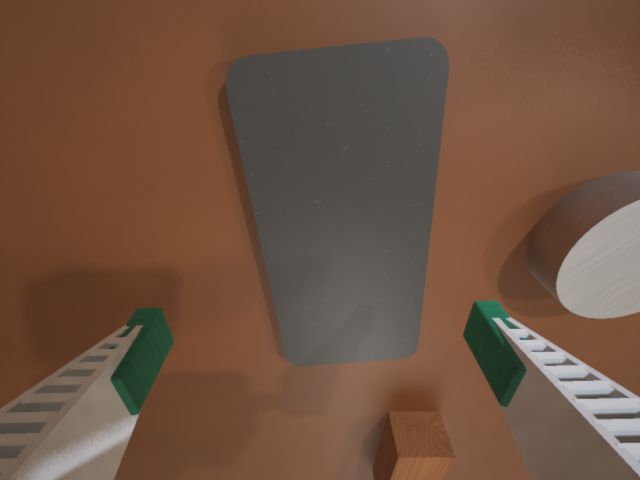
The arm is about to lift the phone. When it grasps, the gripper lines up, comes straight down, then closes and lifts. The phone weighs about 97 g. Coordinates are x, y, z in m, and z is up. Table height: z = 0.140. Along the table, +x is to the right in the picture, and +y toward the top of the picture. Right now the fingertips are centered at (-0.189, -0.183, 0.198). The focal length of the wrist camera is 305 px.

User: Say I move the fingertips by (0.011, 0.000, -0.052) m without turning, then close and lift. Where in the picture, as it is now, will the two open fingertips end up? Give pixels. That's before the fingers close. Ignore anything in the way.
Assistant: (238, 241) and (443, 237)

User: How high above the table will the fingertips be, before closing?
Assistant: 0.006 m

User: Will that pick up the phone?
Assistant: Yes
